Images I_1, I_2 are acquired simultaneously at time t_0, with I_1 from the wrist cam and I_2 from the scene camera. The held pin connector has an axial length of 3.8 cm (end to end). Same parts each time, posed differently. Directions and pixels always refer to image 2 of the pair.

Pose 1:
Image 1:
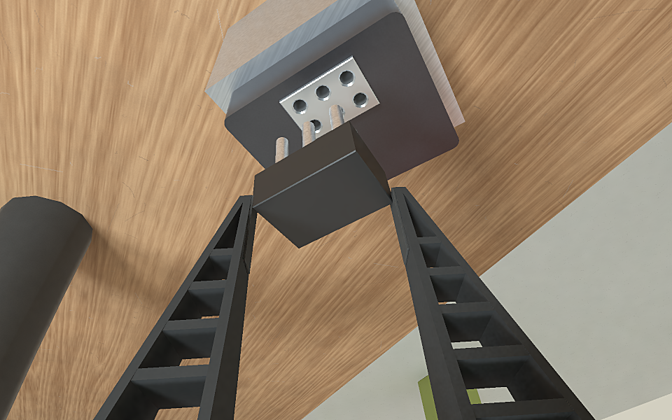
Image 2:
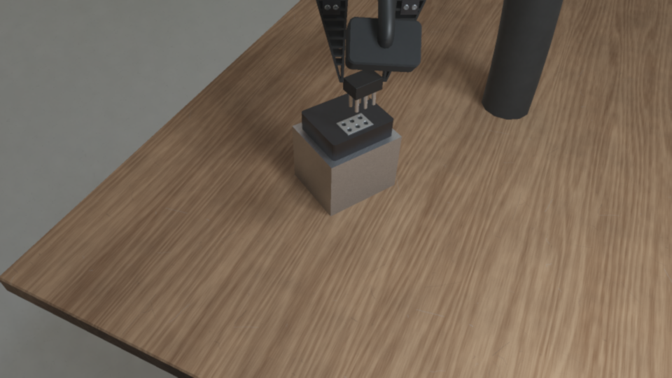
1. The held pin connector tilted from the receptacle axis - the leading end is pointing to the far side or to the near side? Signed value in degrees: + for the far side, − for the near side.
0

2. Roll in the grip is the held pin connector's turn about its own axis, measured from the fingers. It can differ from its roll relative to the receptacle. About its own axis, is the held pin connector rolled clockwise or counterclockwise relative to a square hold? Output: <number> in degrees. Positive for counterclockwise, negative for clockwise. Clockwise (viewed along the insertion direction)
30

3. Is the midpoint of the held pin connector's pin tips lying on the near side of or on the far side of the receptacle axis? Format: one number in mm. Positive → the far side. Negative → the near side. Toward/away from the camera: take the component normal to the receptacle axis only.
-0.7

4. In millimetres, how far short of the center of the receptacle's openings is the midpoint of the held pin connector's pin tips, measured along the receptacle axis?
28.8 mm

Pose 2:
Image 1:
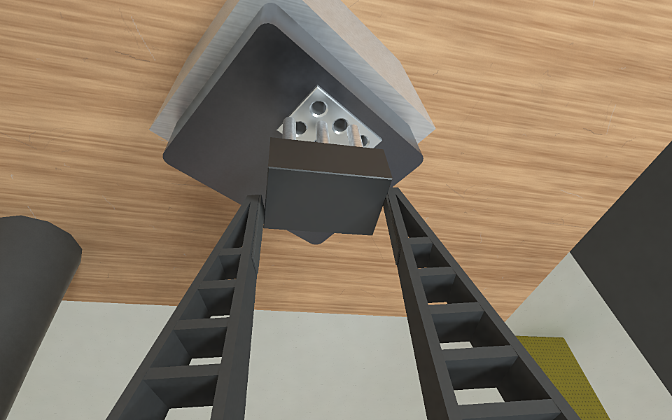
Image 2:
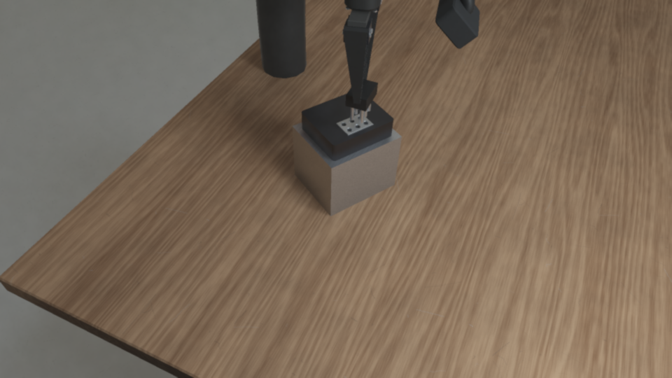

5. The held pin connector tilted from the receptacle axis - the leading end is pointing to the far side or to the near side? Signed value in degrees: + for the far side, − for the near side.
0

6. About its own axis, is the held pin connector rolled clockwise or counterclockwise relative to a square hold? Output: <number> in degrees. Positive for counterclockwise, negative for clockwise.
-12

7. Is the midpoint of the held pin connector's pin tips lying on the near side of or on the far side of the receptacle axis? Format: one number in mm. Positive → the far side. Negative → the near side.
4.4

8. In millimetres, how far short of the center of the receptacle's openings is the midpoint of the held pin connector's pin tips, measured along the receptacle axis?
10.6 mm

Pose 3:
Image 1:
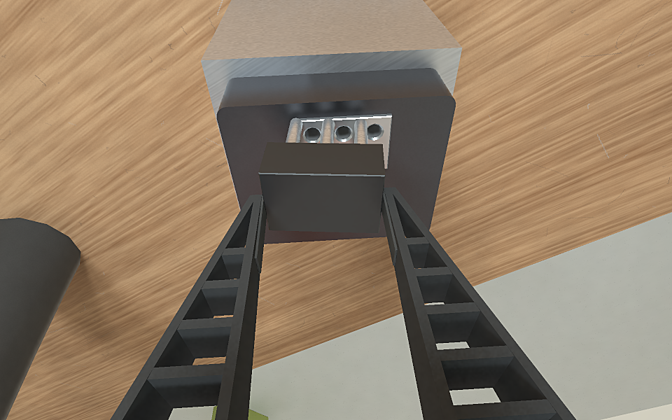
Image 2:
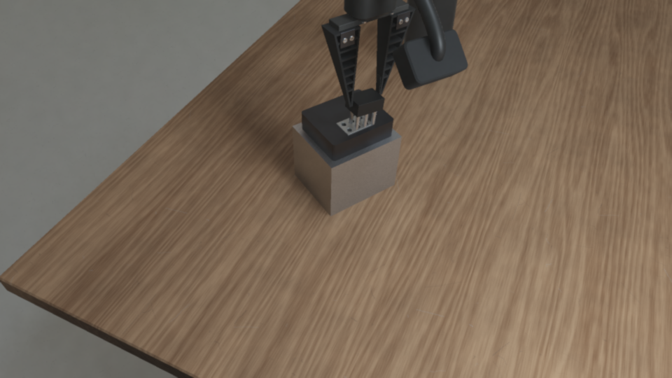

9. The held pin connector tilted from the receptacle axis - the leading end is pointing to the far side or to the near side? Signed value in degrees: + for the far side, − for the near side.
-5

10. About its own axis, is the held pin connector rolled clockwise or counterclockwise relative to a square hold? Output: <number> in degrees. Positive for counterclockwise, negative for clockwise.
-1

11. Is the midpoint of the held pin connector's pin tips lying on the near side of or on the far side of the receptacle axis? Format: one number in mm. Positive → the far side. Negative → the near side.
-1.0

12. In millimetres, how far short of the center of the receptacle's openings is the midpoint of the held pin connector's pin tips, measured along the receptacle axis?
1.7 mm

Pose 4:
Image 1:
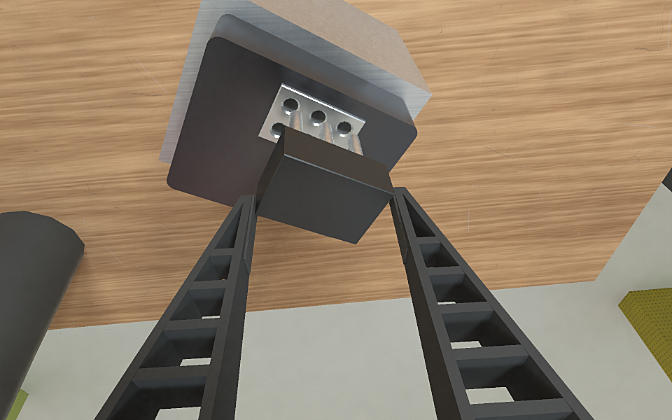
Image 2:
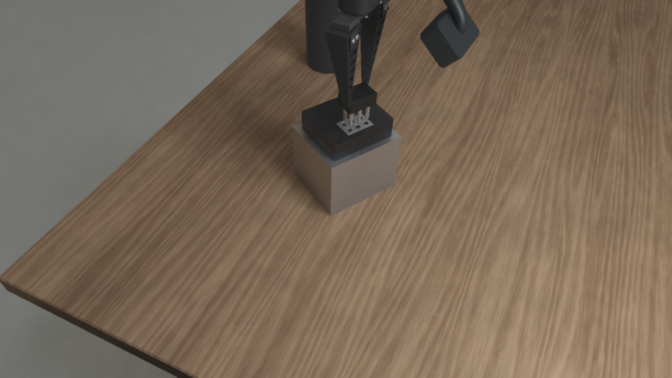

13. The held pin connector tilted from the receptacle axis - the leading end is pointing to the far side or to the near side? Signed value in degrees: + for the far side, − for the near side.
1

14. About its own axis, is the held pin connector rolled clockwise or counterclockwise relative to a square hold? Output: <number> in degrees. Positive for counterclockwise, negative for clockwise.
-28

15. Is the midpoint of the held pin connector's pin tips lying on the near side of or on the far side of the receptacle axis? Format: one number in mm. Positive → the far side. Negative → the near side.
-2.9

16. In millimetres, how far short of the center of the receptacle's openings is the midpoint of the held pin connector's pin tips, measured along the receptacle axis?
10.8 mm
